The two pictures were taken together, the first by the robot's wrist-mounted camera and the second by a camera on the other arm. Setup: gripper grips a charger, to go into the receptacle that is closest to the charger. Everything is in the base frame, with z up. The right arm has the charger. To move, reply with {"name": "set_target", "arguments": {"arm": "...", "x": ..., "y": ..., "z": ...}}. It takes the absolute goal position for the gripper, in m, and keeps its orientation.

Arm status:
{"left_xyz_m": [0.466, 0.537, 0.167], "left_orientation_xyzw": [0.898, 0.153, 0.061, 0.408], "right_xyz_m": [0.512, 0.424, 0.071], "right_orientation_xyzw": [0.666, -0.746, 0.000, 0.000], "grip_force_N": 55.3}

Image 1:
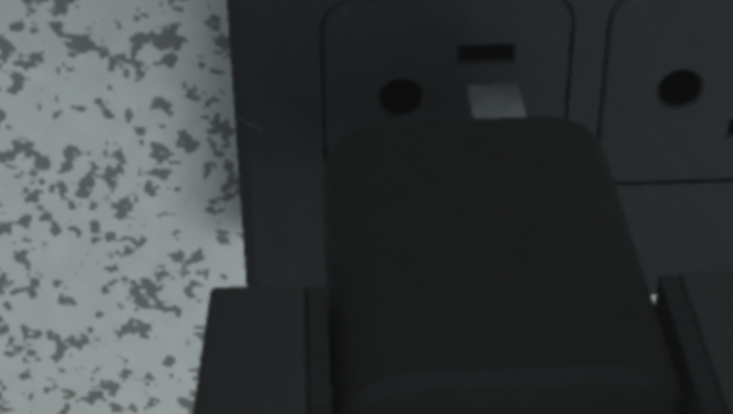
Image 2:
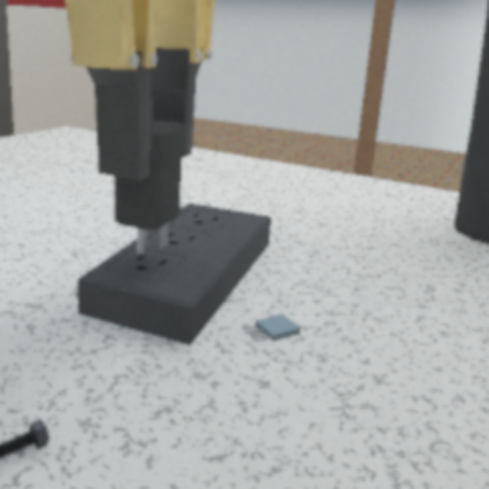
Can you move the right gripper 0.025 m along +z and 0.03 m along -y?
{"name": "set_target", "arguments": {"arm": "right", "x": 0.512, "y": 0.394, "z": 0.096}}
